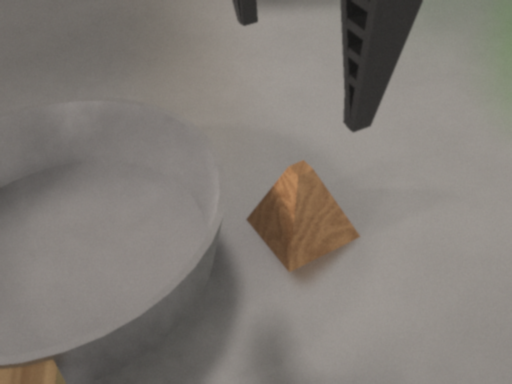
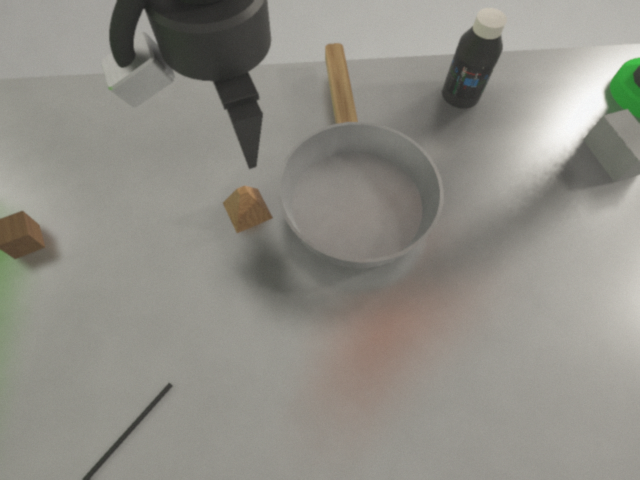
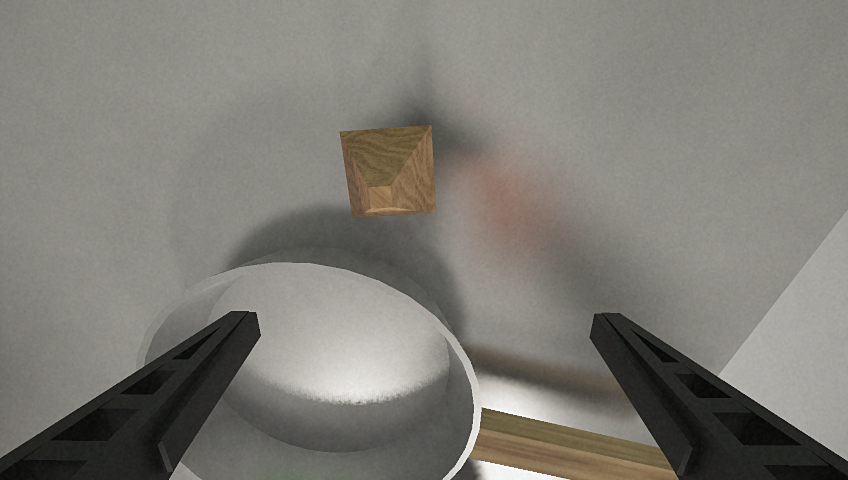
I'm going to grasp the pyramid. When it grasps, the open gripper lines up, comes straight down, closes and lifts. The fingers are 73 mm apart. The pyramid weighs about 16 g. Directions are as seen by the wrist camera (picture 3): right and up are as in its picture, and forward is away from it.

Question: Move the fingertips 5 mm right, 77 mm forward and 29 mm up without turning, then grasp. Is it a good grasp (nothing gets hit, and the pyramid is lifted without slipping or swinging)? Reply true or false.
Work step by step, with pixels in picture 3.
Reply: Open fingertips: (349, 215) and (521, 215)
Their height above the table: 20 mm
Way in: clear.
The fingers overlap it by 6 mm from their tips.
They meet a corner or a slope.
That's too steep for friction to hold.
Answer: false
